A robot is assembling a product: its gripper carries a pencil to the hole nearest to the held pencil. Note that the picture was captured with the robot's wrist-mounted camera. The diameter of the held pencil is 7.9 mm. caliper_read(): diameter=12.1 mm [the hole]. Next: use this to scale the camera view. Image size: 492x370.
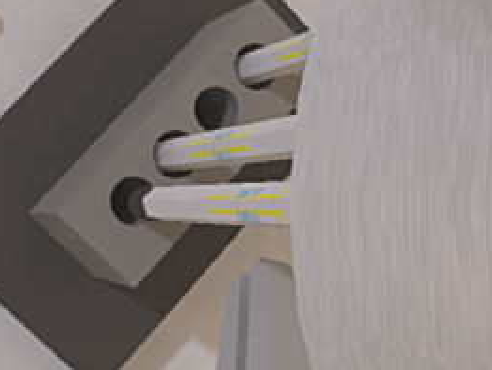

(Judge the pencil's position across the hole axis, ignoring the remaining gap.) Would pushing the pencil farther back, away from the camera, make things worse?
Yes
